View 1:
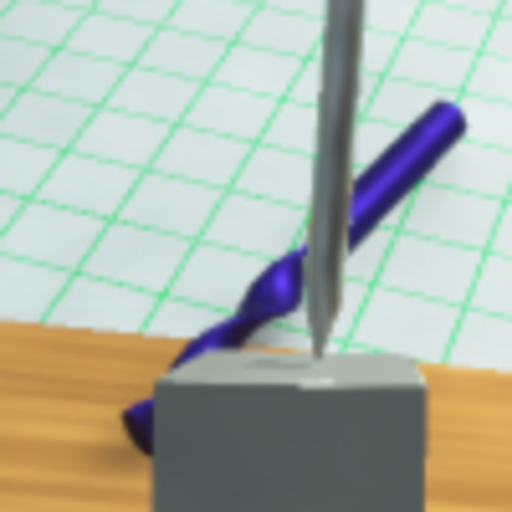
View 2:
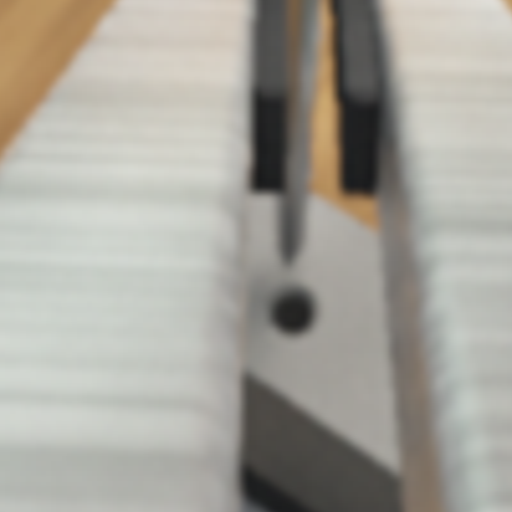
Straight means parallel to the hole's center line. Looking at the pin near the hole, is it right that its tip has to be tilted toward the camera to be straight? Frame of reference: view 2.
No
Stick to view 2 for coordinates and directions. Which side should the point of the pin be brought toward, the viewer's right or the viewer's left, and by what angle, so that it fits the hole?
The viewer's right, 3°
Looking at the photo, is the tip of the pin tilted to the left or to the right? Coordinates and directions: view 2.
To the left.
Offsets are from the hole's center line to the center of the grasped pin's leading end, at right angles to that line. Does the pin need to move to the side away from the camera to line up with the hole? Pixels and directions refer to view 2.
No
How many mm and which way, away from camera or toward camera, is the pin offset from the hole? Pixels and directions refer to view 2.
4.5 mm away from the camera.
